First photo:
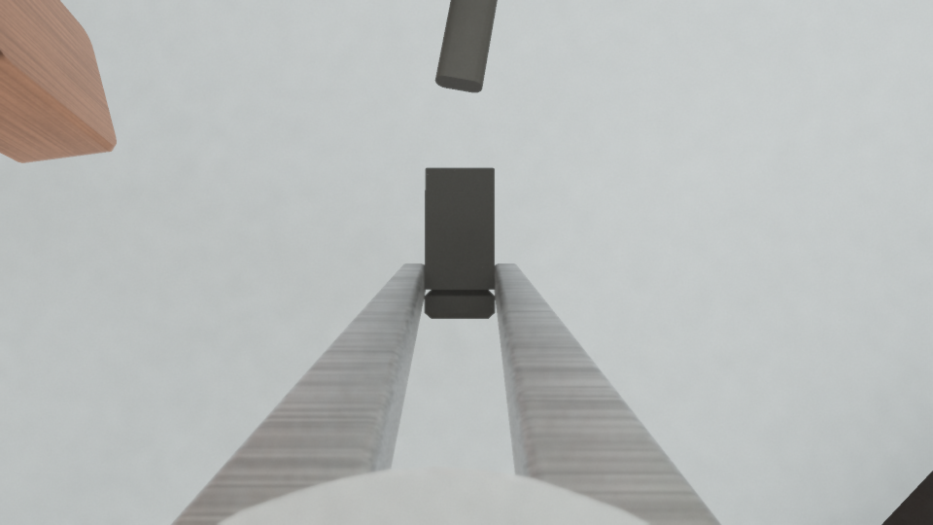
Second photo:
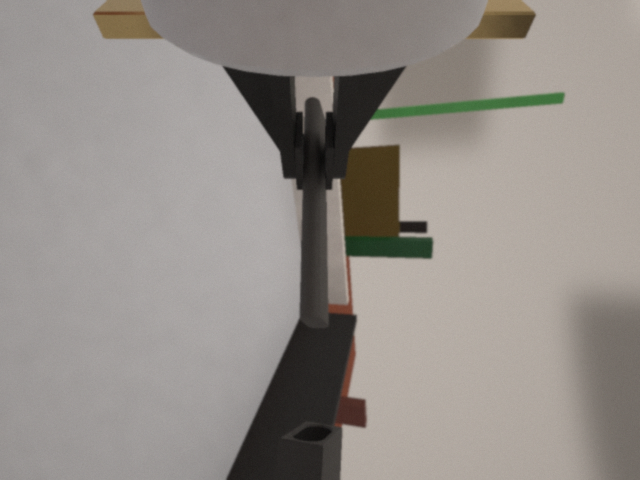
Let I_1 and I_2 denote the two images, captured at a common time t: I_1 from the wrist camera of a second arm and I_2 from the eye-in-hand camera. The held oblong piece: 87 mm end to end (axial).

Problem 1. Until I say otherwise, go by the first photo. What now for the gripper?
Tilt the held oblong piece's tail end 9.3° to the left and 6.9° nearer to the camera, pivoting on its tip. Twist it 2.3° clockwise, as seen from its tail end. Shift the held oblong piece 1.7 mm nearer to the camera. Then slide it straight in.
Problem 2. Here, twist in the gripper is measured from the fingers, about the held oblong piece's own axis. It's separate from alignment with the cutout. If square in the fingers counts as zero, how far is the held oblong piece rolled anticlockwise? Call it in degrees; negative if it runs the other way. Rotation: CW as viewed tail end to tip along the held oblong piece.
-15.0
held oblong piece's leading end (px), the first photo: (458, 84)
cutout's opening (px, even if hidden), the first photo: (460, 172)
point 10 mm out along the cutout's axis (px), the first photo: (460, 141)
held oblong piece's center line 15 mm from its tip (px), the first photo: (466, 42)
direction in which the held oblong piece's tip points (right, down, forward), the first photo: [-0.16, 0.97, -0.18]
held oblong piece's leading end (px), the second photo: (314, 322)
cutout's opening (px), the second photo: (313, 432)
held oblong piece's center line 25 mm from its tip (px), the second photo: (314, 246)
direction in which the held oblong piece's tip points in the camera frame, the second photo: [0.00, 0.90, -0.44]
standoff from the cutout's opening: 28.9 mm
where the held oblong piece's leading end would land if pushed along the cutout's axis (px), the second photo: (306, 431)
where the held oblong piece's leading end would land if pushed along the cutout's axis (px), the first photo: (458, 174)
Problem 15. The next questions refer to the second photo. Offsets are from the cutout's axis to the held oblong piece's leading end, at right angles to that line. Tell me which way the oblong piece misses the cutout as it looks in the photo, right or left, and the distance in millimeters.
Left, 1.8 millimeters
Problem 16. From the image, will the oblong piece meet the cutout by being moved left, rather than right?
No
